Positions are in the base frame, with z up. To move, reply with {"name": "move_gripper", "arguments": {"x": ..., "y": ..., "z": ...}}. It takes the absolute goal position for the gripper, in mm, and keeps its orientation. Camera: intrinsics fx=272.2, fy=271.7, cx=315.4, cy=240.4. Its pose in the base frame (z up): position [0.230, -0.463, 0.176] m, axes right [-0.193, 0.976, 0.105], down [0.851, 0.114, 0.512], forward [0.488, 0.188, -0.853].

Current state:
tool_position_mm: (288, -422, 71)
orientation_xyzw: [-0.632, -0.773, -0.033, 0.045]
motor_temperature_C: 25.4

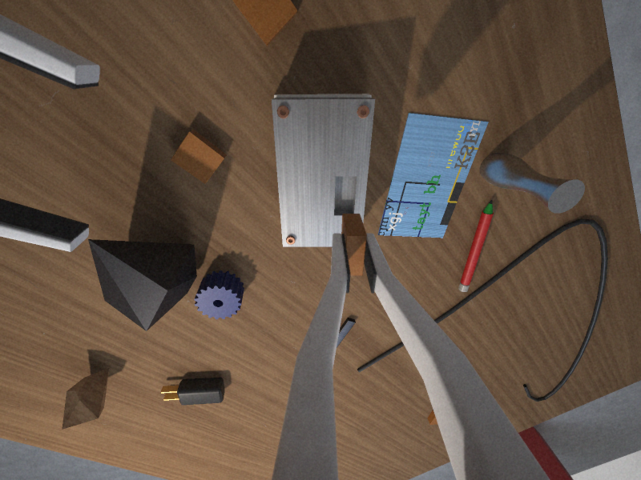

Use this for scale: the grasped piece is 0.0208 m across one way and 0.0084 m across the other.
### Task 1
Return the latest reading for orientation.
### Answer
[-0.632, -0.773, -0.033, 0.045]
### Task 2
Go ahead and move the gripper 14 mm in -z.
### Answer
{"name": "move_gripper", "arguments": {"x": 288, "y": -422, "z": 57}}
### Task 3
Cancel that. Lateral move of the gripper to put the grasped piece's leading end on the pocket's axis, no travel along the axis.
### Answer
{"name": "move_gripper", "arguments": {"x": 281, "y": -424, "z": 71}}
